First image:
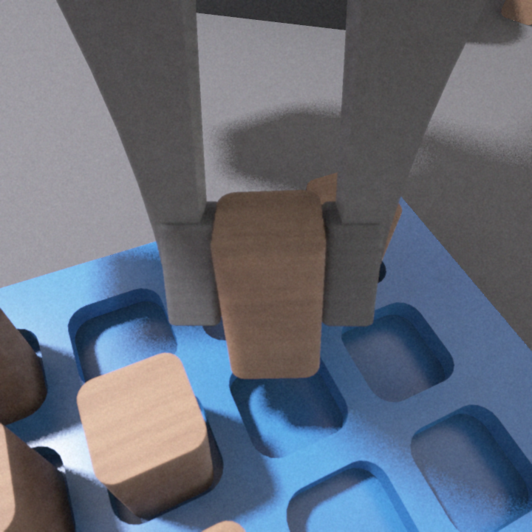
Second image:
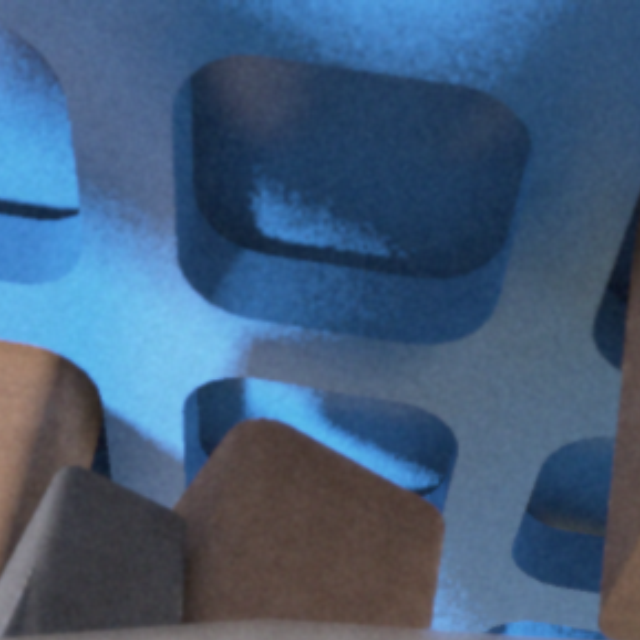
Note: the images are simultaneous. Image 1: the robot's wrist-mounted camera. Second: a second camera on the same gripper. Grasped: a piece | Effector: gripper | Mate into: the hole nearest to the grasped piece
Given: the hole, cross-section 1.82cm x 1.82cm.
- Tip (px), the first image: [274, 341]
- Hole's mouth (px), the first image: [287, 396]
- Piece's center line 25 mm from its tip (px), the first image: [268, 225]
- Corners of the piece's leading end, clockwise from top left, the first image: [234, 310], [314, 309], [320, 377], [229, 379]
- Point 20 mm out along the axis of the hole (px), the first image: [299, 345]
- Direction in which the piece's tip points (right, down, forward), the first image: [0.04, 0.73, 0.68]
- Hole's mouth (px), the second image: [314, 475]
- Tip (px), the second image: [296, 534]
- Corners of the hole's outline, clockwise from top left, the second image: [180, 367], [469, 412], [428, 566], [186, 526]
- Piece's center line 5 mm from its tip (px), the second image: [283, 593]
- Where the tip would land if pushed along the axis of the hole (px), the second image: [320, 413]
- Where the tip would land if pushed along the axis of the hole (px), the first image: [271, 364]
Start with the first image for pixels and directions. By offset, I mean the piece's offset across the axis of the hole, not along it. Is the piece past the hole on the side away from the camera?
Yes
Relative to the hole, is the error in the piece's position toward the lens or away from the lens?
Away from the lens
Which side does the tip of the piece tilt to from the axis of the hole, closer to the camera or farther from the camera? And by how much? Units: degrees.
Closer, 10°
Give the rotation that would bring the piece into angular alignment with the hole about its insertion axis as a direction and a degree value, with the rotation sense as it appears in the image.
anticlockwise 25 deg
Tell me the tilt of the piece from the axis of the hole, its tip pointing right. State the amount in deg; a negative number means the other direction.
7
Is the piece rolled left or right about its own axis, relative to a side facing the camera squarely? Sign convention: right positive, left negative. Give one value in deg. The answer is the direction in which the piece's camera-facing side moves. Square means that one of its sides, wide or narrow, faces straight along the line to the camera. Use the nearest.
-2
